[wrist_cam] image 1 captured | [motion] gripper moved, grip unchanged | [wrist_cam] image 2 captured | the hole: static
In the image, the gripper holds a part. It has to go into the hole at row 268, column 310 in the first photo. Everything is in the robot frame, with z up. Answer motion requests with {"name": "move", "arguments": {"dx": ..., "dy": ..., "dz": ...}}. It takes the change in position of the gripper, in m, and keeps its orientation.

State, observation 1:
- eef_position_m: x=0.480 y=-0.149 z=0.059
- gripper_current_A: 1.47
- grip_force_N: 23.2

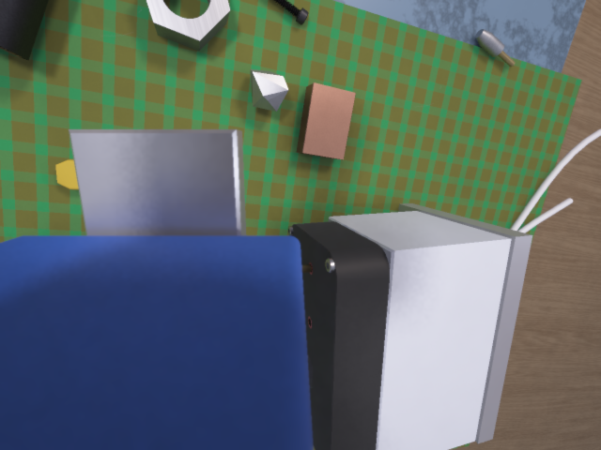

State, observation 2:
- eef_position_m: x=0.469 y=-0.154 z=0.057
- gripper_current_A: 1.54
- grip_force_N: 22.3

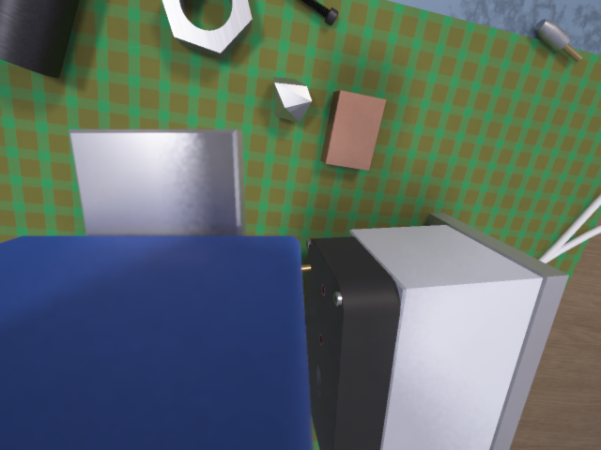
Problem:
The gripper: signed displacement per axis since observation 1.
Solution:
x=-0.011 y=-0.005 z=-0.002
